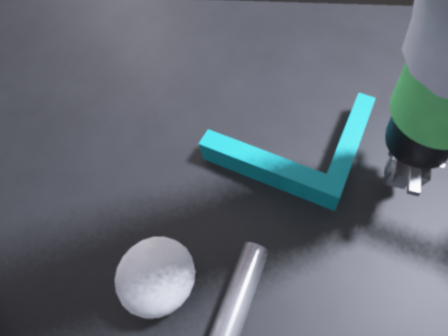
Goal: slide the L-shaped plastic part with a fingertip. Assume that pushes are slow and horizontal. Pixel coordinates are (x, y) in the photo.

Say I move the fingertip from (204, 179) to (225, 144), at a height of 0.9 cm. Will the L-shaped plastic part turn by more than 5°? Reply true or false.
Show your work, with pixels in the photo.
In the photo, it goes mostly up.
The center of mass is at (305, 156).
The push's line passes left of the center of mass.
Pushing up, left of the center of mass, turns it clockwise.
Answer: true
